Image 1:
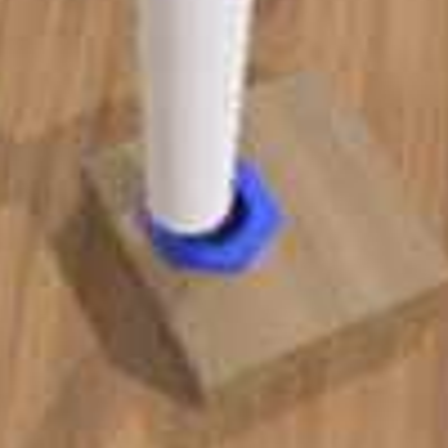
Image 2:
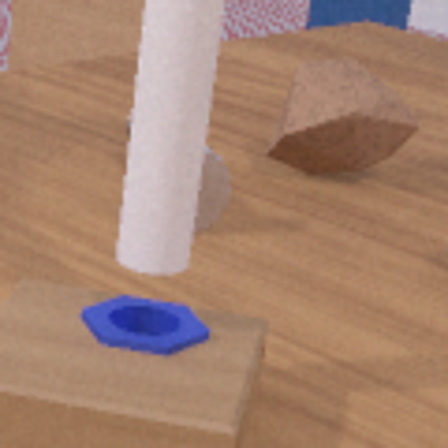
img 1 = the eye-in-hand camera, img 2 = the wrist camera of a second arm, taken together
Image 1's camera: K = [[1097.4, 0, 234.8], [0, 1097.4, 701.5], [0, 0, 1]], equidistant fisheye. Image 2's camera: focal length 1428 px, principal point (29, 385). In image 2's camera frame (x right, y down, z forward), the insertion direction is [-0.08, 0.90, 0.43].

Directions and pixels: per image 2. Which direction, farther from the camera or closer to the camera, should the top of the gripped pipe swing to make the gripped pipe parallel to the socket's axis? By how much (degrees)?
Farther, 2.4°
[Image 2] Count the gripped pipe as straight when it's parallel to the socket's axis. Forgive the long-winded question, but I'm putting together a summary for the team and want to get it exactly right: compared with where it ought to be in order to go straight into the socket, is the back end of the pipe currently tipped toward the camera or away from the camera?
Toward
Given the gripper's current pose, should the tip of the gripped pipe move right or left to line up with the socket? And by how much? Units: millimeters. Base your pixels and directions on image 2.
0 mm
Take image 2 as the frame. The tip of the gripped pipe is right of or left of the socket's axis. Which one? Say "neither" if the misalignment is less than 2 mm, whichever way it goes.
neither
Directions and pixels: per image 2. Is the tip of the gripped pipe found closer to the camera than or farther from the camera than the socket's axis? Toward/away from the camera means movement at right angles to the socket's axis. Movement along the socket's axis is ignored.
Farther
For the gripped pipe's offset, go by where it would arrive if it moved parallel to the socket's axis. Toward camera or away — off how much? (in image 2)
5 mm away from the camera.
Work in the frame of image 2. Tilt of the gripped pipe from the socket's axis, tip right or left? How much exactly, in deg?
Left, 0.3°
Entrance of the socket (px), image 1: (211, 211)
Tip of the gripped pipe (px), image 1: (188, 197)
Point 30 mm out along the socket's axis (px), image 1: (210, 129)
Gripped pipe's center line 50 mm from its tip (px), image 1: (192, 23)
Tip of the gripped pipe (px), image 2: (152, 259)
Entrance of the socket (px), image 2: (145, 320)
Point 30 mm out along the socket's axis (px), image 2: (163, 170)
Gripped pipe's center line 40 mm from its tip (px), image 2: (178, 55)
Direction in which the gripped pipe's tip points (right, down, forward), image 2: [-0.07, 0.88, 0.47]
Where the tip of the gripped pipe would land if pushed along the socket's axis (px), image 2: (146, 311)
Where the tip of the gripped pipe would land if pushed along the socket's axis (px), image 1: (189, 224)
